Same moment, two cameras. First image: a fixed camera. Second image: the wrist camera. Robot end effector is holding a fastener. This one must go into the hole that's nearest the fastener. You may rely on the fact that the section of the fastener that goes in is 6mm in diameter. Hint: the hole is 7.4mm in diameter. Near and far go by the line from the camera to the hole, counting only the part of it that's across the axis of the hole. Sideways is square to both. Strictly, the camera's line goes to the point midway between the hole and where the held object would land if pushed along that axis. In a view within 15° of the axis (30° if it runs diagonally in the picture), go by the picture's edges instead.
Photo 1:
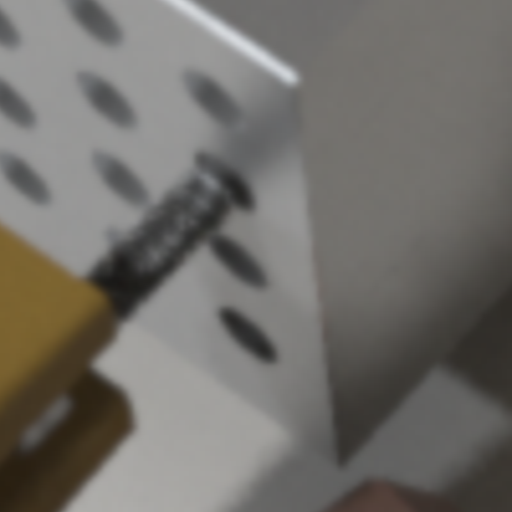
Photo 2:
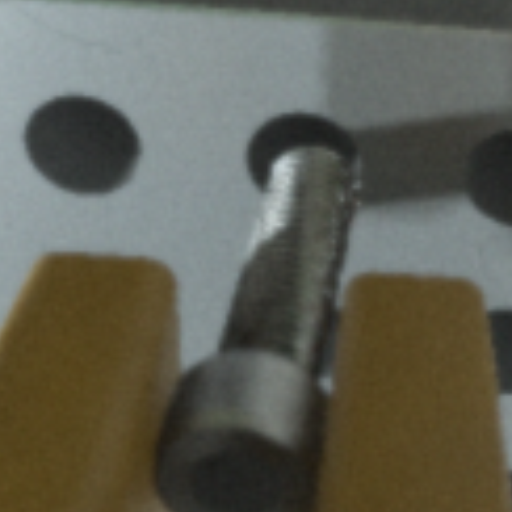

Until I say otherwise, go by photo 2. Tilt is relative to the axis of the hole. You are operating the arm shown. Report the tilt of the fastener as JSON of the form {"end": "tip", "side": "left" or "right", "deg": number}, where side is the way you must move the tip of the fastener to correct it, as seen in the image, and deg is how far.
{"end": "tip", "side": "left", "deg": 2}
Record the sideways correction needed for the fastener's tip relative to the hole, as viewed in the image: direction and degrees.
Left, 2°
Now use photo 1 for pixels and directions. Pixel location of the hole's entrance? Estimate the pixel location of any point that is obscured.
(225, 182)
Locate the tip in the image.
(210, 192)
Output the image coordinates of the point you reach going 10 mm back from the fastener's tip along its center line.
(138, 265)
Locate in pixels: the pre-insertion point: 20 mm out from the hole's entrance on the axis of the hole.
(80, 335)
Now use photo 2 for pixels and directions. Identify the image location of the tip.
(315, 184)
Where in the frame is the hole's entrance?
(303, 162)
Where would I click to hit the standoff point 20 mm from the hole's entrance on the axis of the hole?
(269, 343)
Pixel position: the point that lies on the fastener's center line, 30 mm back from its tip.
(237, 480)
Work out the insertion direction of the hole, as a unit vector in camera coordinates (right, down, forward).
[-0.03, -0.63, 0.78]
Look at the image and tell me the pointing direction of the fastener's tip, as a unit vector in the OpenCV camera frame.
[0.02, -0.62, 0.78]
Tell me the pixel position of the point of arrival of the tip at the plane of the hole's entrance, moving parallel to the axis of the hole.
(317, 174)
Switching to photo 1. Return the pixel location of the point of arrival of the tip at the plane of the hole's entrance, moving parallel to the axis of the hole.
(219, 182)
